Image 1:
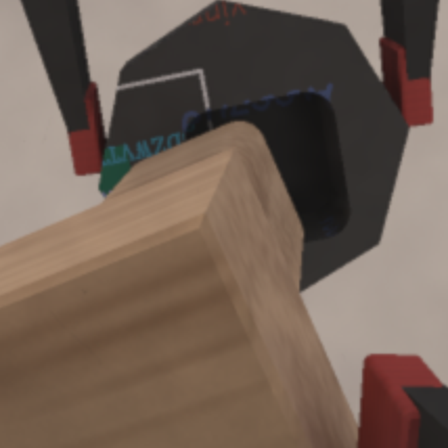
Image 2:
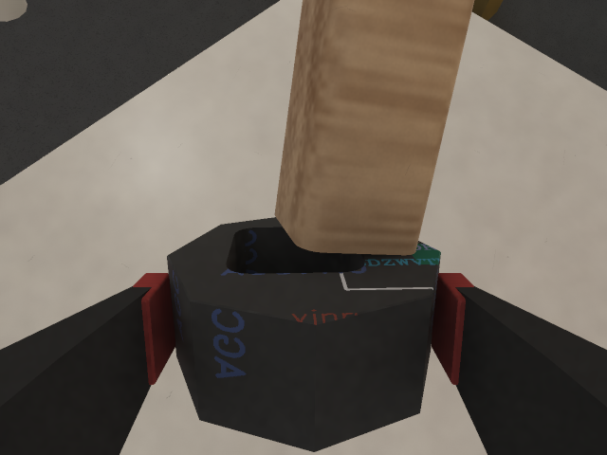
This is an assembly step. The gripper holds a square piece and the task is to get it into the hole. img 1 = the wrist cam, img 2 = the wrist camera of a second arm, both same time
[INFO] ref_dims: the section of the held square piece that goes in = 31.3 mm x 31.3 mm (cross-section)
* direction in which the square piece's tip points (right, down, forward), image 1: [0.19, -0.27, 0.94]
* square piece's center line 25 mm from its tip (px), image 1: x=200, y=240
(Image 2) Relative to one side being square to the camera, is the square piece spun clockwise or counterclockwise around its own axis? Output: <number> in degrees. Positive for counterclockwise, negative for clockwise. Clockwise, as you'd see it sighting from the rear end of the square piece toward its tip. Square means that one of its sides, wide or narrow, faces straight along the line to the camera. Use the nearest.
24
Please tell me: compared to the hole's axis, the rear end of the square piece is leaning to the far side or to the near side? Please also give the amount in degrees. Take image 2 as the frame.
1 degree to the far side
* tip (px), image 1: x=214, y=209
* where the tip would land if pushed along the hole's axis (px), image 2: x=341, y=240
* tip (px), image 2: x=341, y=231
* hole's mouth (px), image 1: x=267, y=175
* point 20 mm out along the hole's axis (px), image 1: x=276, y=194
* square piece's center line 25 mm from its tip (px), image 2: x=358, y=135
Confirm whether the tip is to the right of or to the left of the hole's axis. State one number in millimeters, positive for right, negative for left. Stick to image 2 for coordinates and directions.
12
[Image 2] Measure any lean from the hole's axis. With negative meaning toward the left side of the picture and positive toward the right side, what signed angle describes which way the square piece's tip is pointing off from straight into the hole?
-8°
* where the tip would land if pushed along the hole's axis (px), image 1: x=213, y=206
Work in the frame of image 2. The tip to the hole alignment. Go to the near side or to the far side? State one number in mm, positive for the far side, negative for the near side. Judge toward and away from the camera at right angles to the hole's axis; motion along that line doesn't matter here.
-5
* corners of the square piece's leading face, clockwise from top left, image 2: x=270, y=209, x=371, y=215, x=423, y=255, x=300, y=251
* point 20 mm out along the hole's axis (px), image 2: x=294, y=169
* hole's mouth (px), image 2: x=294, y=247
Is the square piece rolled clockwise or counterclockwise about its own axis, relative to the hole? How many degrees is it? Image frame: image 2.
13 degrees counterclockwise
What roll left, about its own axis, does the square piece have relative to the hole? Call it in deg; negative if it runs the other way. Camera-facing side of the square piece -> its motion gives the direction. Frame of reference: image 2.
-13
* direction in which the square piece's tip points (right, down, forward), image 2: [-0.14, 0.94, 0.30]
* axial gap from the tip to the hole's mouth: 3 mm
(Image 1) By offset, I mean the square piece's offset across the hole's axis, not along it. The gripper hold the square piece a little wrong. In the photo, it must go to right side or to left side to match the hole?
Right side
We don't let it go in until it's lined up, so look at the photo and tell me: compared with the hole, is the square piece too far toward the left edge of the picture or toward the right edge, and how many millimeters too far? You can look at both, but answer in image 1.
Toward the left edge, 11 mm
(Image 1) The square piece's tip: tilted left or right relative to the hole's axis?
right
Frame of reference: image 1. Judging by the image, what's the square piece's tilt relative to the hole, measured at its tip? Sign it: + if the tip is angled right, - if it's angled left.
8°
